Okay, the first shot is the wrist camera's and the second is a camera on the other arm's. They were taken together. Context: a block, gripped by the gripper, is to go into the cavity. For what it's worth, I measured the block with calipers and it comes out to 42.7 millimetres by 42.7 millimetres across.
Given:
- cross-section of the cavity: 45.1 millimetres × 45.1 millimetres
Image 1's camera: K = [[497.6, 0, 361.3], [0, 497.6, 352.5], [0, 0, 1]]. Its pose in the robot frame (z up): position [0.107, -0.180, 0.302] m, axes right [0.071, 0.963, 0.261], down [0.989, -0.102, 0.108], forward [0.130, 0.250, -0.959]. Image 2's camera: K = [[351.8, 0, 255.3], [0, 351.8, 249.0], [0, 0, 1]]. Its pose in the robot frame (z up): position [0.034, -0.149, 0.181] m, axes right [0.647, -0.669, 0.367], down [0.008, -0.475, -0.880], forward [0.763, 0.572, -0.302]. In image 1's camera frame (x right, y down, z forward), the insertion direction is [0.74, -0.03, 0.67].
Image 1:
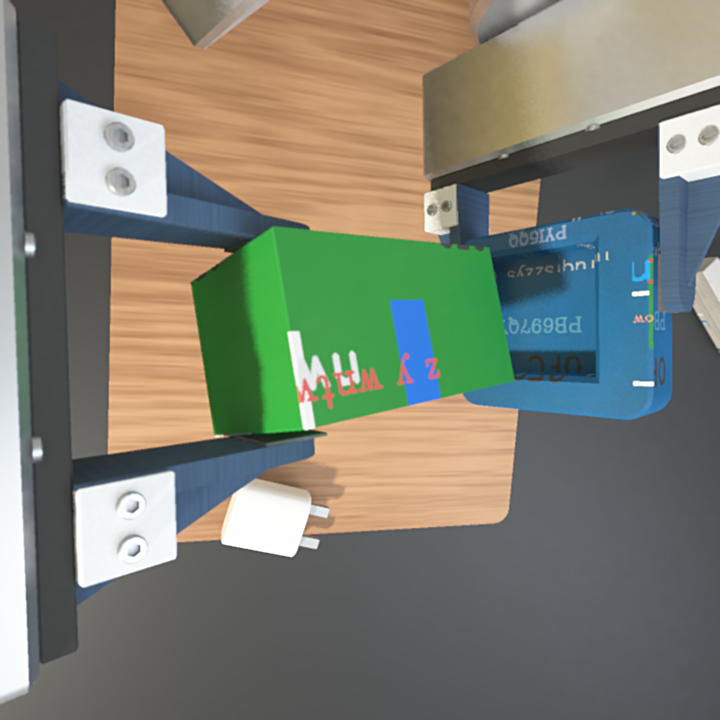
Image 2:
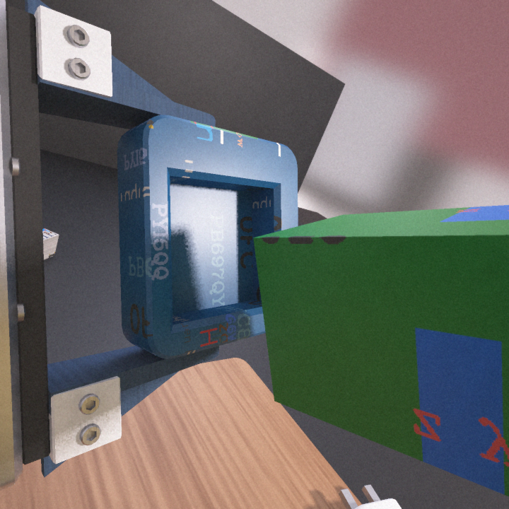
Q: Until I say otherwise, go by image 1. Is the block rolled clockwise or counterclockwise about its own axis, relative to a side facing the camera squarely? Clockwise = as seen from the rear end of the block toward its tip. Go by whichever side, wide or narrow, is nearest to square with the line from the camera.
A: counterclockwise
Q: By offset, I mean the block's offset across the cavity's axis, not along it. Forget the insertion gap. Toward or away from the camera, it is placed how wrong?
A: Too far away from the camera
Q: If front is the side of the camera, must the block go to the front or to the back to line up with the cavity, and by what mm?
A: To the front, 14 mm.
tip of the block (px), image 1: [449, 327]
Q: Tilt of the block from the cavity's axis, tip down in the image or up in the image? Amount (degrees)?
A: 3.1° up
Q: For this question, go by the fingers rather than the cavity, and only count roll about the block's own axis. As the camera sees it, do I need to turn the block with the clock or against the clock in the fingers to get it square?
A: with
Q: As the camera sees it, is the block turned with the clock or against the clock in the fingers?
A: against
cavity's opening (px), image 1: [529, 313]
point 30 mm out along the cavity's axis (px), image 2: [301, 250]
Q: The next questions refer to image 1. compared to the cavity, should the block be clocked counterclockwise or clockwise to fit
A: clockwise
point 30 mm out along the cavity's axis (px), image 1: [482, 310]
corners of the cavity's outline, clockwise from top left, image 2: [173, 174], [277, 188], [278, 304], [176, 325]
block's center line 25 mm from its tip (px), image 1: [399, 331]
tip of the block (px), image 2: [311, 297]
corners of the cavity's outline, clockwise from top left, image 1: [476, 259], [592, 240], [593, 377], [478, 372]
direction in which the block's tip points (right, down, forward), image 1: [0.74, -0.09, 0.67]
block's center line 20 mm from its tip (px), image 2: [377, 305]
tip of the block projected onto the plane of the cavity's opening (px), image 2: [244, 287]
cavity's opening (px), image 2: [233, 248]
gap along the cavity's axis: 30 mm
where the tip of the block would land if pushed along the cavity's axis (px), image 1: [496, 327]
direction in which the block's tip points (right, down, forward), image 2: [-0.73, -0.01, 0.69]
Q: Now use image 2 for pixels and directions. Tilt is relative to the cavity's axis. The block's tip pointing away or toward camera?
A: toward
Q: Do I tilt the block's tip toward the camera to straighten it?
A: No.
